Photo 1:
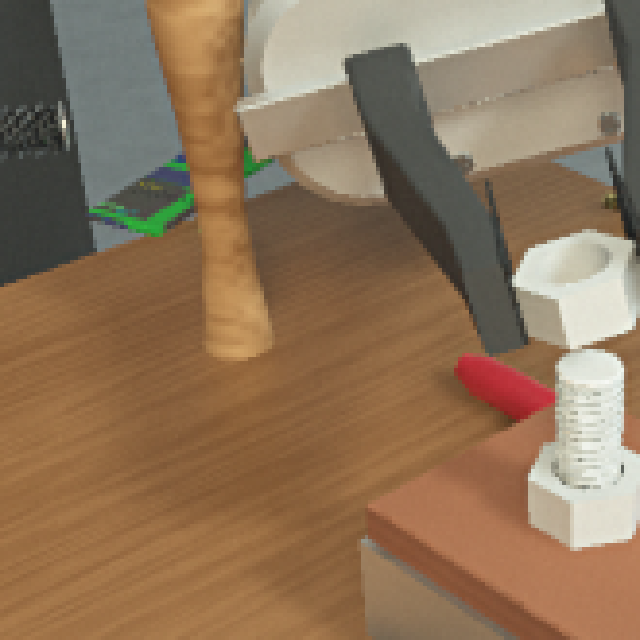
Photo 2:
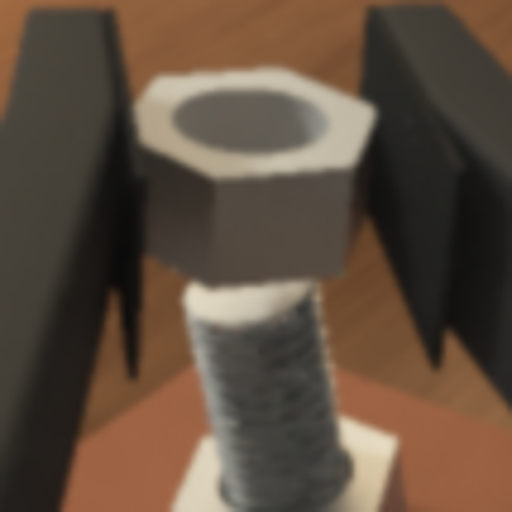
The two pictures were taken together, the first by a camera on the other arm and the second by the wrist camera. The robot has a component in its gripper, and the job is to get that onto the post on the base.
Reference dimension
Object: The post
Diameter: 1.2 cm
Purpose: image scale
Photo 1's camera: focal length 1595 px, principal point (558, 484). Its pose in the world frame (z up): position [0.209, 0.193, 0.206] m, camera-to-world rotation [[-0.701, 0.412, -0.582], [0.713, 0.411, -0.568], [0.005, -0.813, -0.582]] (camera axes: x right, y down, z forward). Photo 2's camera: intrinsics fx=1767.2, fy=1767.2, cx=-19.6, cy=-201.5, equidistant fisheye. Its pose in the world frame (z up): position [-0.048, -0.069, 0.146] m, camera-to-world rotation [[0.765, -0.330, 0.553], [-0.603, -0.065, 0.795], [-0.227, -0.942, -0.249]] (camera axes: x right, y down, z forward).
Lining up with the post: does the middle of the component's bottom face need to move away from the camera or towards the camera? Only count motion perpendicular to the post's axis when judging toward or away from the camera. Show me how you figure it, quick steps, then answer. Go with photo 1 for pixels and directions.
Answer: Photo 1: leading end at (586, 314), post at (590, 366)
Photo 2: leading end at (243, 229), post at (249, 287)
Let g be the gap along the axis, d the offset away from photo 1's camera, and s the offset to the right in photo 1
s ≈ -0.9 mm
In photo 1 it looks 8.7 mm out along the axis: 0.85 g + 0.52 d = 8.7
In photo 2 it looks 4.8 mm out along the axis: 0.85 g - 0.52 d + 0.06 s = 4.8
Solving: g = 8.0 mm, d = 3.7 mm
Answer: Towards
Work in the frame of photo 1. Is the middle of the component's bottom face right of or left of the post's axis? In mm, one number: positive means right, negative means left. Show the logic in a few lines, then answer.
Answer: Leading end at (586, 314), post at (590, 366)
Gap along the axis ≈ 8.0 mm
Pushed straight on, it lands at (585, 355)
Its miss has a component of 5.0 px left
Scale that way ≈ 5.8 px/mm
Offset = 5.0 / 5.8 = 0.9 mm
Answer: -0.9
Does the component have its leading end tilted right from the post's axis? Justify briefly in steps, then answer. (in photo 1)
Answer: Leading end at (586, 314)
10 mm back along its center line: (573, 264)
If it were straight, that would be at (587, 262)
The difference has a component of 13.5 px left
At about 5.99 px/mm, that's 13.5 / 5.99 = 2.3 mm
Its top leans asin(2.3 / 10) = 13° that way, so its leading end points right
Answer: Yes
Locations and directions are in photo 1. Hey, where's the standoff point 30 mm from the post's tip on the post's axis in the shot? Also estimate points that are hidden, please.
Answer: (593, 206)
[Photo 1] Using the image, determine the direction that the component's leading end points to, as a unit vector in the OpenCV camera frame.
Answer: [0.22, 0.78, 0.59]
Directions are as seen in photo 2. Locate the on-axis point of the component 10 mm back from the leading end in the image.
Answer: (250, 122)
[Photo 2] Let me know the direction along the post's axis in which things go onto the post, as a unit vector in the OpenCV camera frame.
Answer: [0.23, 0.94, 0.25]
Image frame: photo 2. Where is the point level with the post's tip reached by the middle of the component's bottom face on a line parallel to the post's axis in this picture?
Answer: (258, 308)
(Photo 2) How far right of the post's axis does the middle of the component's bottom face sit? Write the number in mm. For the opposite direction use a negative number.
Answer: 0.4
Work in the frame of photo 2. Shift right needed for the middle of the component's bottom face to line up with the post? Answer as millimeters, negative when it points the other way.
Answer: -0.4
